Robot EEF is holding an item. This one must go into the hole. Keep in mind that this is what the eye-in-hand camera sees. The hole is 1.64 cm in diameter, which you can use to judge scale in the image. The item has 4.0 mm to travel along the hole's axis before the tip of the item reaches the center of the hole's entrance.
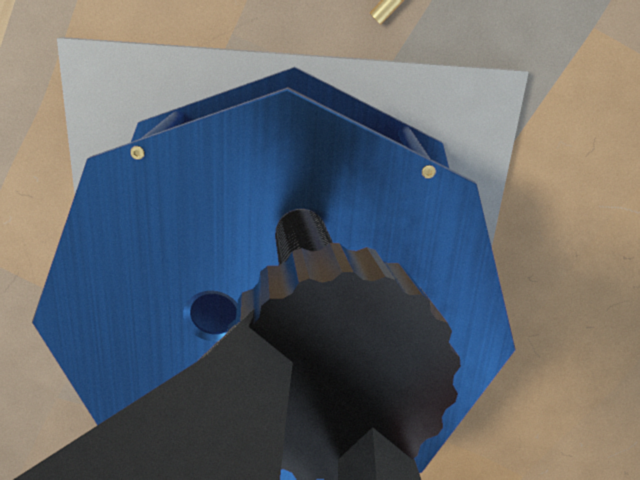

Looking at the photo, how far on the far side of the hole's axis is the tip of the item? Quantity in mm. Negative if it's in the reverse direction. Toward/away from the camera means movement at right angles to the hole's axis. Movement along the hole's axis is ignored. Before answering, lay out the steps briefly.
Tip at [300, 232], hole at [213, 316]
Gap along the axis ≈ 4.0 mm
Pushed straight in, it lands at [300, 227]
Its miss has a component of 105.8 px to the near side
Scale that way ≈ 2.7 px/mm
Offset = 105.8 / 2.7 = 39.2 mm
Answer: -39.2
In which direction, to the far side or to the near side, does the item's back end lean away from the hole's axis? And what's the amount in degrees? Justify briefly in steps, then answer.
Tip at [300, 232]
50 mm back along its center line: [317, 293]
If it were straight, that would be at [293, 317]
The difference has a component of 27.5 px to the near side
At about 3.85 px/mm, that's 27.5 / 3.85 = 7.1 mm
Its back end leans asin(7.1 / 50) = 8° that way, so its tip points to the far side
Answer: Near side, 8°
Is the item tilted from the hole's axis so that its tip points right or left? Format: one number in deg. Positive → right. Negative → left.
-5
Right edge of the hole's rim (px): [236, 321]
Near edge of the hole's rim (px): [217, 296]
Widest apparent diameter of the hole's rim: 48 px
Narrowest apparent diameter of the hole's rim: 41 px
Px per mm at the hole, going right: 3.0
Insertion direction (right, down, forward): [0.00, -0.40, 0.92]
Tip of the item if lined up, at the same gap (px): [211, 322]
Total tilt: 9°
